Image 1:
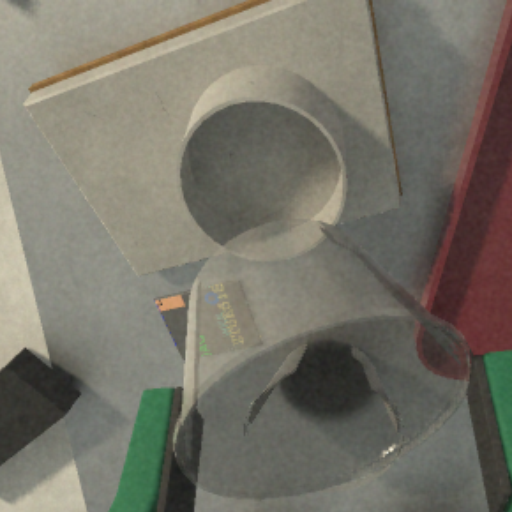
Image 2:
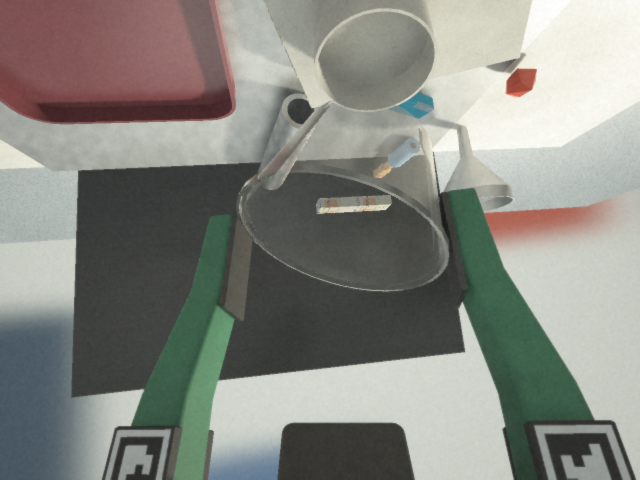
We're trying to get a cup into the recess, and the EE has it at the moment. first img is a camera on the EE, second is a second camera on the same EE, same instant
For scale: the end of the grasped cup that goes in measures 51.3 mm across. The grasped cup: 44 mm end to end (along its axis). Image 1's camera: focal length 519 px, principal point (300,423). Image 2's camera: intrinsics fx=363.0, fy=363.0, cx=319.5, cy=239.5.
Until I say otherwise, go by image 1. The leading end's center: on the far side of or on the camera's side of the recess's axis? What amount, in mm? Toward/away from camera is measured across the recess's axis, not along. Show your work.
Image 1: leading end at (280,299), recess at (262,189)
Image 2: leading end at (365,150), recess at (374,68)
Let g be the gap along the axis, d the offset away from image 1's camera, and s the offset to the right in image 1
s ≈ 8.8 mm
In image 1 it looks 26.9 mm out along the axis: 0.49 g + 0.87 d - 0.04 s = 26.9
In image 2 it looks 28.9 mm out along the axis: 0.66 g - 0.7 d - 0.26 s = 28.9
Solving: g = 50.4 mm, d = 2.9 mm
Answer: Far side, 2.9 mm

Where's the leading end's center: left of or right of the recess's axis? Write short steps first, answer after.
Leading end at (280,299), recess at (262,189)
Gap along the axis ≈ 50.3 mm
Pushed straight in, it lands at (287,202)
Its miss has a component of 26.2 px right
Scale that way ≈ 2.99 px/mm
Offset = 26.2 / 2.99 = 8.8 mm
Answer: Right

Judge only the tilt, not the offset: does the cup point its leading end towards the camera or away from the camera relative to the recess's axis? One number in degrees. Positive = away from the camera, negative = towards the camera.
-3

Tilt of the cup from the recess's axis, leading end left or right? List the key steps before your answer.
Leading end at (280,299)
30 mm back along its center line: (312,381)
If it were straight, that would be at (275,378)
The difference has a component of 37.5 px right
At about 4.01 px/mm, that's 37.5 / 4.01 = 9.4 mm
Its rear end leans asin(9.4 / 30) = 18° that way, so its leading end points left
Answer: Left
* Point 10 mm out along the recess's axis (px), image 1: (260,206)
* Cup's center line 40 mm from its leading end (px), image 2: (339,233)
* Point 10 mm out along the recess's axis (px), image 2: (376,83)
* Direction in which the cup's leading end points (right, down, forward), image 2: [0.28, -0.84, 0.47]
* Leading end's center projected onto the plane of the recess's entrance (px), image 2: (357,60)

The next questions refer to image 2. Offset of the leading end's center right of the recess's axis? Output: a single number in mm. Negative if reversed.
-7.3

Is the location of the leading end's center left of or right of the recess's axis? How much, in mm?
Left, 7.3 mm

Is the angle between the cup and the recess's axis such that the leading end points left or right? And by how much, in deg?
Right, 16 deg

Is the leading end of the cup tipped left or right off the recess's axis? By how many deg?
Right, 16 deg
